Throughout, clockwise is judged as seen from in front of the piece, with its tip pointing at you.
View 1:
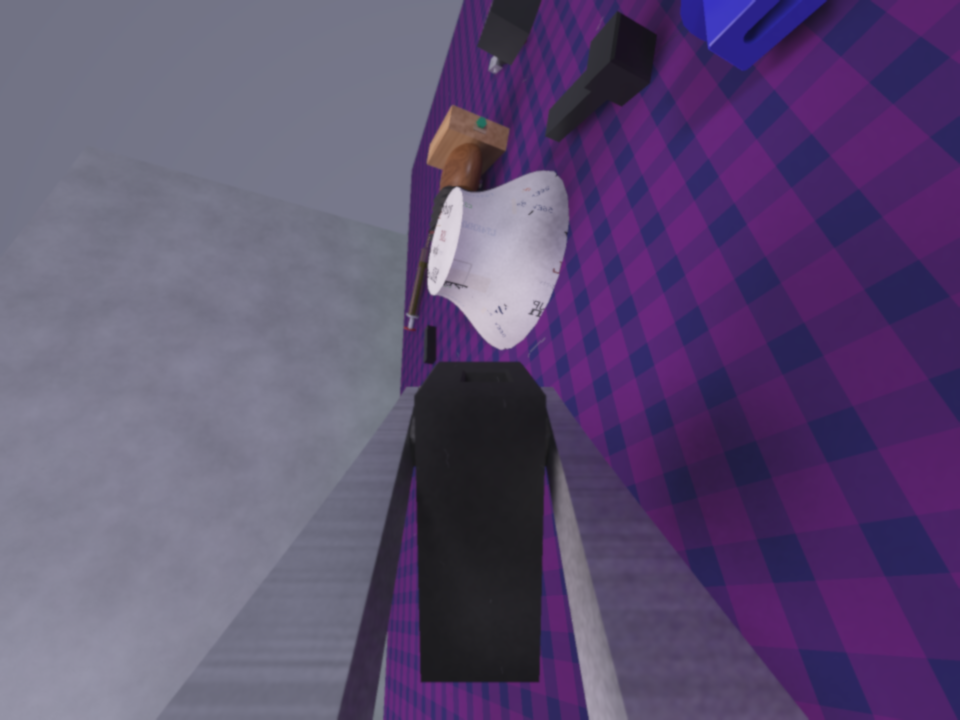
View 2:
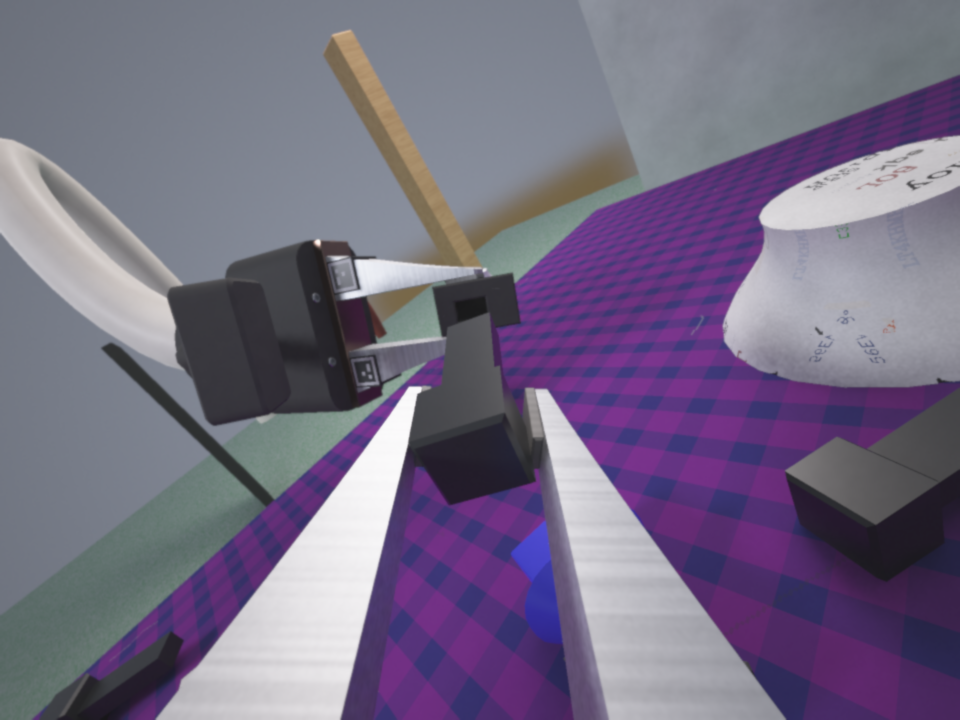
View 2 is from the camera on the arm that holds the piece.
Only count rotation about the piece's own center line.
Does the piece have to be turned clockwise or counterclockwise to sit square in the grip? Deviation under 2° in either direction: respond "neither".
Counterclockwise
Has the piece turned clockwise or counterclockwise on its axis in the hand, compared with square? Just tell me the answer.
Clockwise
